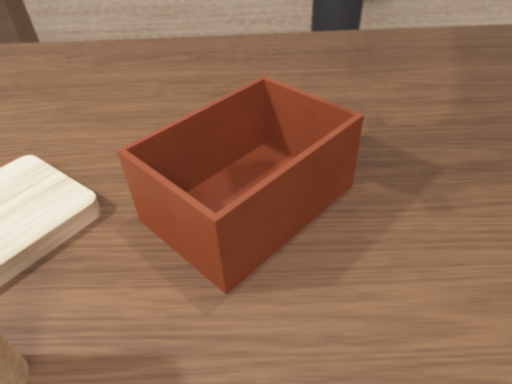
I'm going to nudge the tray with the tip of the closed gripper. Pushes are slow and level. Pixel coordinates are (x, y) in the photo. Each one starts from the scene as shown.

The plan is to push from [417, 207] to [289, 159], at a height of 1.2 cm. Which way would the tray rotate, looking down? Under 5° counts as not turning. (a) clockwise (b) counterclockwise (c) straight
b

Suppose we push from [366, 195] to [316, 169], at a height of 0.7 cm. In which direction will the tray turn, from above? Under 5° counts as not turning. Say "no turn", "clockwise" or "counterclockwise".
counterclockwise

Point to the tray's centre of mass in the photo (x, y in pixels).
[248, 177]

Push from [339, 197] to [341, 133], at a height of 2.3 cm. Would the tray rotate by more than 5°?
Yes

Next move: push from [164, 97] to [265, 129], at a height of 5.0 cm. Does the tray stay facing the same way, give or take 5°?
No
